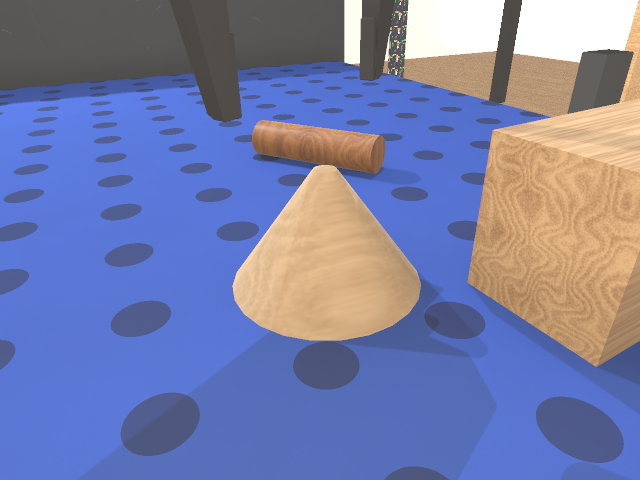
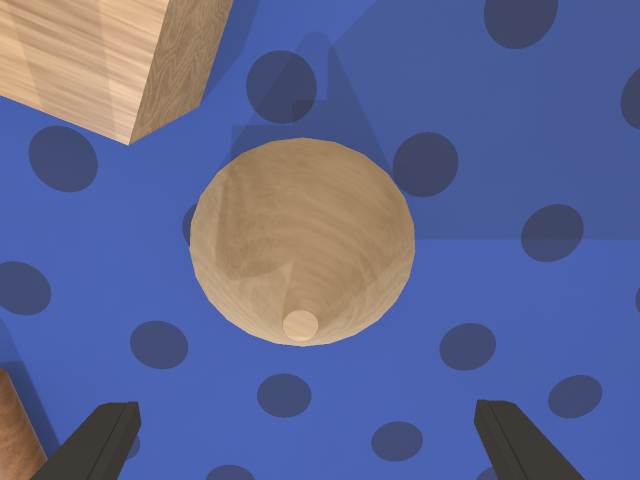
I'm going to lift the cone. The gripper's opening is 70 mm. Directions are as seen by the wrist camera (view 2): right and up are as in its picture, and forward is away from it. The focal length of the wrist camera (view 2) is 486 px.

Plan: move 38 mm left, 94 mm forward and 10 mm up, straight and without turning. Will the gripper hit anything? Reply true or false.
true

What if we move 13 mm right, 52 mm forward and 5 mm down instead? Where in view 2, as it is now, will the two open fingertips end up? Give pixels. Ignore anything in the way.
(242, 369) and (463, 368)

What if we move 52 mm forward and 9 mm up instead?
(201, 324) and (422, 324)

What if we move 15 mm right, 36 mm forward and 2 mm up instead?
(241, 360) and (487, 360)

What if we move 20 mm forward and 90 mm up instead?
(170, 23) and (449, 26)

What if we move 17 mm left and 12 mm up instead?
(56, 355) and (391, 355)

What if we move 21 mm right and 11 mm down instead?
(243, 464) and (575, 461)

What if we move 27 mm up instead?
(140, 283) and (474, 283)
